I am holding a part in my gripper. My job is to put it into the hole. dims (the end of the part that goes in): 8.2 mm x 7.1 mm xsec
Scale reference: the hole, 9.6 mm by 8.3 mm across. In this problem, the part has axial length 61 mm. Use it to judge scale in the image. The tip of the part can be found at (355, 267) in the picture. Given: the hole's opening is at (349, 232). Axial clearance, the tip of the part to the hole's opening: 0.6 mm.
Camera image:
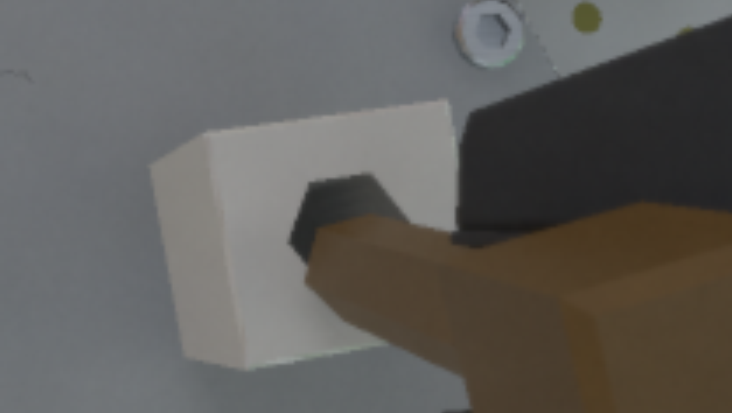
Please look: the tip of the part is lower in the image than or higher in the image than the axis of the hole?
Lower
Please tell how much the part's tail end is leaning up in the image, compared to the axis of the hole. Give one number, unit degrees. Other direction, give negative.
-6
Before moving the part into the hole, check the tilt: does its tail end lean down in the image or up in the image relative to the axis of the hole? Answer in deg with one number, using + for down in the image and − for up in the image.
6
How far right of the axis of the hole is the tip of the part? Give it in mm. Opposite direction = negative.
0.3
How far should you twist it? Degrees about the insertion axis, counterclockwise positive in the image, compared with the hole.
-6
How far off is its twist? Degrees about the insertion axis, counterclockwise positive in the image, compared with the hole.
+6
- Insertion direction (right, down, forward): [-0.34, -0.04, 0.94]
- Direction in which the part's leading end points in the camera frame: [-0.35, -0.15, 0.92]
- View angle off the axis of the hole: 14°
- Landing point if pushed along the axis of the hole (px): (354, 267)
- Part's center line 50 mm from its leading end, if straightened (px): (606, 246)
